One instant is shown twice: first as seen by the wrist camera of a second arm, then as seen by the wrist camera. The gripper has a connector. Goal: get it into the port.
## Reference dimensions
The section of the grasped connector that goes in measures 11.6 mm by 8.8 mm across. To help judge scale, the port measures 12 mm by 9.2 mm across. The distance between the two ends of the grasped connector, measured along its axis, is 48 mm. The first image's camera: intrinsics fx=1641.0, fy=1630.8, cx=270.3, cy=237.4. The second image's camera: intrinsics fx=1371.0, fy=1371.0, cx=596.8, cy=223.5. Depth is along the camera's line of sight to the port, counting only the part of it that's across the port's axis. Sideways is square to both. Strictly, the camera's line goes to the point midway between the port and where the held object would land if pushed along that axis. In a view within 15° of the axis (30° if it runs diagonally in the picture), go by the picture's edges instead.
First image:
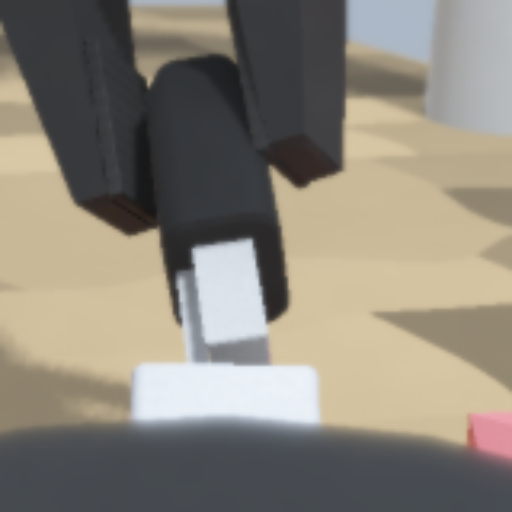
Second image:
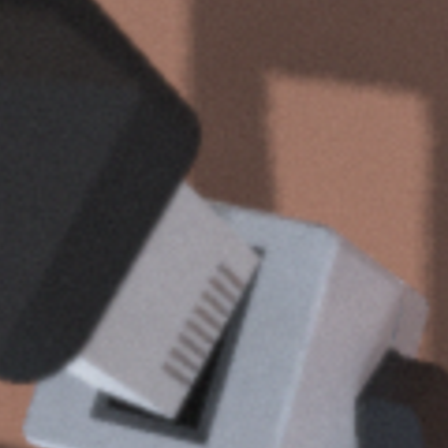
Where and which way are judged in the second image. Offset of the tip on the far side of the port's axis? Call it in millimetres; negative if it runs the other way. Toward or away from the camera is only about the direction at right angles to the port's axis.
-2
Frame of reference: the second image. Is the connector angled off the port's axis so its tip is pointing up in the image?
no
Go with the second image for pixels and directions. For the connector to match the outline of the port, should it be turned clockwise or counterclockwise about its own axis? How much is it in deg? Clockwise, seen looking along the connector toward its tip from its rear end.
counterclockwise, 8°
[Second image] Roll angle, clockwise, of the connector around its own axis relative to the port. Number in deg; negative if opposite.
+8
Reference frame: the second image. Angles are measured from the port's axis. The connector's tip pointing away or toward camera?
toward
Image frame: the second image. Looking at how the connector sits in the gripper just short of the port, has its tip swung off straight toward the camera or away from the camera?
Its tip has swung 7° toward the camera.
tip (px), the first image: (242, 376)
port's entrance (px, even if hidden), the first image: (222, 412)
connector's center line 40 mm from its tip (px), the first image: (205, 138)
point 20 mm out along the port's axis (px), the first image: (220, 257)
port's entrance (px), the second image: (178, 333)
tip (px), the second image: (178, 322)
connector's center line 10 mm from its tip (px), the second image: (98, 258)
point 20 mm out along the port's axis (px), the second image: (14, 266)
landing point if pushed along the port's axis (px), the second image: (208, 335)
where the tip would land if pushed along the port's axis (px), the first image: (243, 413)
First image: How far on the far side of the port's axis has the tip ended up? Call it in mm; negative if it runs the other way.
0
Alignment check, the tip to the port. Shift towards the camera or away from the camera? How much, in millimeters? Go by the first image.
0 mm
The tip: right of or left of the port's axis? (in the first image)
right
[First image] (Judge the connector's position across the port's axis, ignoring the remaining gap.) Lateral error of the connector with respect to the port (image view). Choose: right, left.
Right
